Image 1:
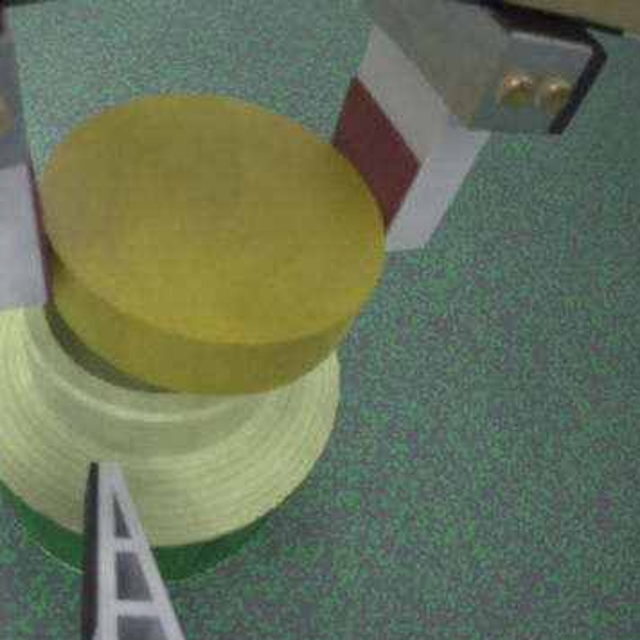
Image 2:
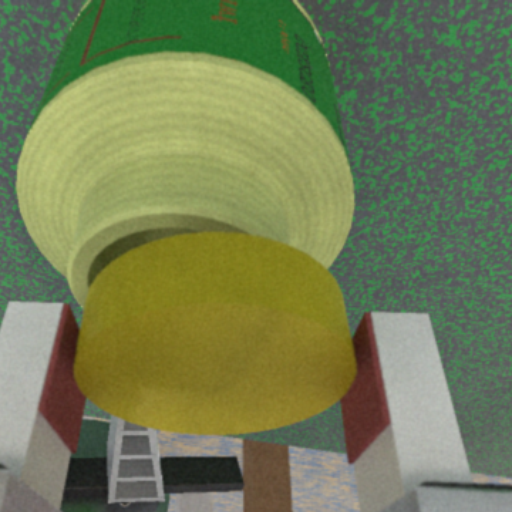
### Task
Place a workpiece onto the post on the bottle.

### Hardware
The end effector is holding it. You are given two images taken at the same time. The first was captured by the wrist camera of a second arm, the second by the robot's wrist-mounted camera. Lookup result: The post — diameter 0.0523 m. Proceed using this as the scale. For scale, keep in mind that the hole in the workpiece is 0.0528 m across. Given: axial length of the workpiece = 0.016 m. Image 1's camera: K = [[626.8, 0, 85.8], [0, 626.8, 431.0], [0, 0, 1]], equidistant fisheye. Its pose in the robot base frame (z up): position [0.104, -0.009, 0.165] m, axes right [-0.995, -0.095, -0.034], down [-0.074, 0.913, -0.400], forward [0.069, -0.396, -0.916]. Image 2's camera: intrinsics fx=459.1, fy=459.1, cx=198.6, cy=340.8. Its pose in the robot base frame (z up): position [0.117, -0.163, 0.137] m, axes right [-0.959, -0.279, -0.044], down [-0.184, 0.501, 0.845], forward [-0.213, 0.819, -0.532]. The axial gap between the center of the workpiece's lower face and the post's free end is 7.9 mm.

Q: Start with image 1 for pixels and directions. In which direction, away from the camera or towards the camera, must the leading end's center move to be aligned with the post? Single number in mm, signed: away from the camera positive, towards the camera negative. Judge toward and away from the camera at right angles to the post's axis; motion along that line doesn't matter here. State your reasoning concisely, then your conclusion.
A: Image 1: leading end at (203, 256), post at (157, 291)
Image 2: leading end at (213, 323), post at (179, 295)
Let g be the gap along the axis, d the offset away from image 1's camera, and s the offset to the right in image 1
s ≈ 7.3 mm
In image 1 it looks 7.2 mm out along the axis: 0.6 g + 0.8 d - 0.04 s = 7.2
In image 2 it looks 5.5 mm out along the axis: 0.79 g - 0.58 d + 0.18 s = 5.5
Solving: g = 7.9 mm, d = 3.5 mm
So: -3.5
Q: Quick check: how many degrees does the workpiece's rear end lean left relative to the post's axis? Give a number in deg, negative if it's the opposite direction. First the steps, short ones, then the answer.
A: Leading end at (203, 256)
10 mm back along its center line: (212, 218)
If it were straight, that would be at (210, 218)
The difference has a component of 2.0 px right
At about 6.06 px/mm, that's 2.0 / 6.06 = 0.3 mm
Its rear end leans asin(0.3 / 10) = 2° that way, so its leading end points left
So: -2
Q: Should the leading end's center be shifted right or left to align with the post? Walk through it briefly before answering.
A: Leading end at (203, 256), post at (157, 291)
Gap along the axis ≈ 7.9 mm
Pushed straight on, it lands at (198, 283)
Its miss has a component of 39.1 px right
Scale that way ≈ 5.36 px/mm
Offset = 39.1 / 5.36 = 7.3 mm
So: Left
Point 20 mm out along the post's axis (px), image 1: (165, 218)
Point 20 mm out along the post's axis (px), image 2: (173, 370)
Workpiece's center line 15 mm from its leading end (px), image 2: (213, 383)
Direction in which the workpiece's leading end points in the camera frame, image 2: [0.01, -0.85, 0.53]
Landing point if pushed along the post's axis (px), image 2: (214, 295)
